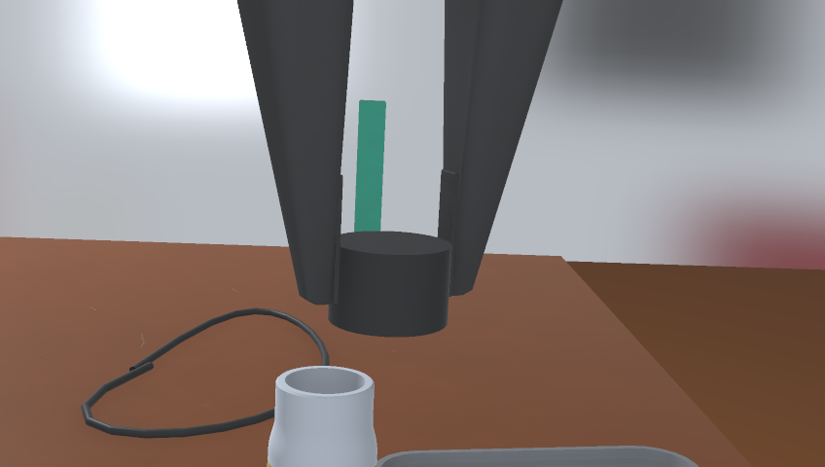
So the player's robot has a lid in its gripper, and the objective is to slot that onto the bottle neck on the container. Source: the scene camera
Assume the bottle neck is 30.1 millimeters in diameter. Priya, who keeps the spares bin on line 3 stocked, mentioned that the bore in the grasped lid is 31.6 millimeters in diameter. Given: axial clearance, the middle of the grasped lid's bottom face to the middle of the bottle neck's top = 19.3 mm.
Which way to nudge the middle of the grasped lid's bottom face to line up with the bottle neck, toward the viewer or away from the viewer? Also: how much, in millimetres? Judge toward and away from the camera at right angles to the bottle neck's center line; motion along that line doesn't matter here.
Toward, 1.2 mm

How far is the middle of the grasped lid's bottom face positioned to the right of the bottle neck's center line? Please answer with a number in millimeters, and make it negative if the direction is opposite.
+18.2
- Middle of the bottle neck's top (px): (325,380)
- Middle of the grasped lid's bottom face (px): (387,320)
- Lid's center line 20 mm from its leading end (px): (390,256)
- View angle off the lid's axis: 75 deg
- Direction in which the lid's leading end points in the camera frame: [-0.05, 0.98, 0.19]
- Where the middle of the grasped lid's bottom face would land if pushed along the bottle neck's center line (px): (384,381)
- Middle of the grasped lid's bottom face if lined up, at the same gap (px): (327,319)
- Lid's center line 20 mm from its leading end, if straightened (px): (390,256)
